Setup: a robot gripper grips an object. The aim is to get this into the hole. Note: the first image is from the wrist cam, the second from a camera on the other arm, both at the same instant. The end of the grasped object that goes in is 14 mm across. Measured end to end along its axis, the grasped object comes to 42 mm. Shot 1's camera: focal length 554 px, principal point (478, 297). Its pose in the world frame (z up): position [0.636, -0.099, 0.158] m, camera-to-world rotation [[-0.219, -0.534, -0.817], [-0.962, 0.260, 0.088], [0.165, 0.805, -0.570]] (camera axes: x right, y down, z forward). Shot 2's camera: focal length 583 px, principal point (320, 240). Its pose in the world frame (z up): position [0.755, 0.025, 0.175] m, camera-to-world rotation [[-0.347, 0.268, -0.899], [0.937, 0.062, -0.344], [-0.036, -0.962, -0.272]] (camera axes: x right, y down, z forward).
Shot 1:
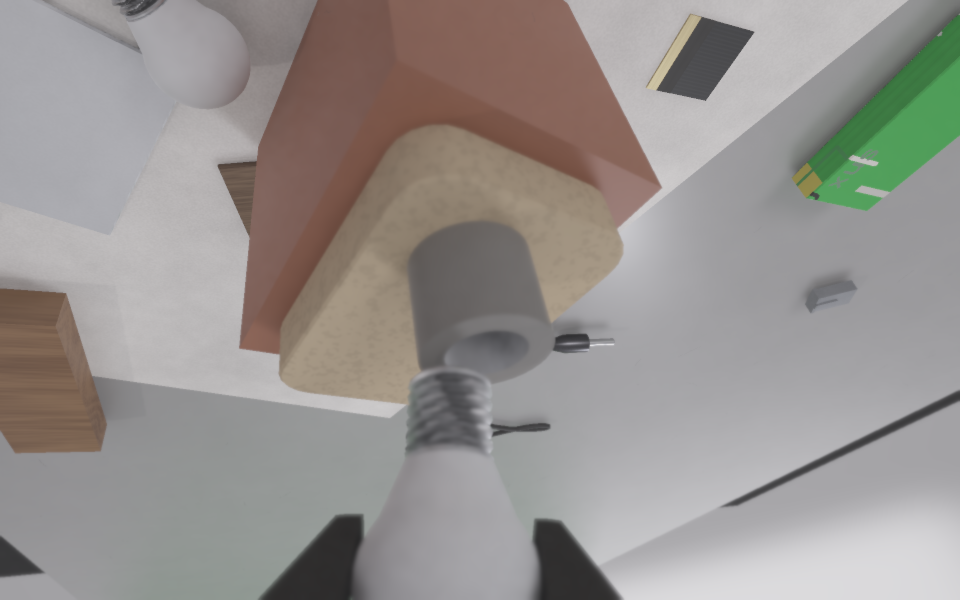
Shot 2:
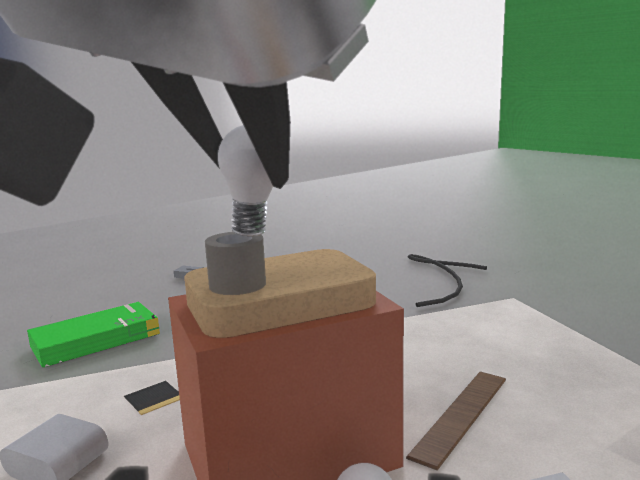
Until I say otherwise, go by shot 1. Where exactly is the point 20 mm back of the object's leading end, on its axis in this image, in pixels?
(448, 507)
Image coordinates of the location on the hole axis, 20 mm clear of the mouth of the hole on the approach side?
(510, 468)
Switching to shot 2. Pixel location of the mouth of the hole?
(234, 238)
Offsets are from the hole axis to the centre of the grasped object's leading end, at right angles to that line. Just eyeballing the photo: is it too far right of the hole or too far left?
It's too far right.
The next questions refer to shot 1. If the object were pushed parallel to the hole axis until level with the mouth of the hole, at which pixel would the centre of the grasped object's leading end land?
(447, 363)
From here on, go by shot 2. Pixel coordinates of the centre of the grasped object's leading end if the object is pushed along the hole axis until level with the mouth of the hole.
(249, 240)
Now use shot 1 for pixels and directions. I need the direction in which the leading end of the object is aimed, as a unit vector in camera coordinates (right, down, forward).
[-0.01, -0.81, 0.59]
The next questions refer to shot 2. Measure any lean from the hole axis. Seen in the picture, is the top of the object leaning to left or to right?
right
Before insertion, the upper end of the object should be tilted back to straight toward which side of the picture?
Left
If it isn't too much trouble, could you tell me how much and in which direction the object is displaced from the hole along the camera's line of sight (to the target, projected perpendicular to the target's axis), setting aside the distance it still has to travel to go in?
3.7 mm toward the camera
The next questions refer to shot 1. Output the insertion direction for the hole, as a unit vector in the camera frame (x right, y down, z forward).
[-0.17, -0.80, 0.57]
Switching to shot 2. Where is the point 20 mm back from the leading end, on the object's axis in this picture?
(250, 182)
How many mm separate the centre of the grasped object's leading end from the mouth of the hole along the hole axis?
4.0 mm
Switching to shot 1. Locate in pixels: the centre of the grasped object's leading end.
(450, 384)
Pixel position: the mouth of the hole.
(487, 353)
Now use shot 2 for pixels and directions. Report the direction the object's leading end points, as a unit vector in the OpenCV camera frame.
[-0.08, 0.93, 0.36]
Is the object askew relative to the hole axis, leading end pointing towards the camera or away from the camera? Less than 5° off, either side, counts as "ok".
away
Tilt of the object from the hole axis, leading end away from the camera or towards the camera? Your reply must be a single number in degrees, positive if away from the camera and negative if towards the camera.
6.4
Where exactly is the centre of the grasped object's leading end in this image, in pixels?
(248, 230)
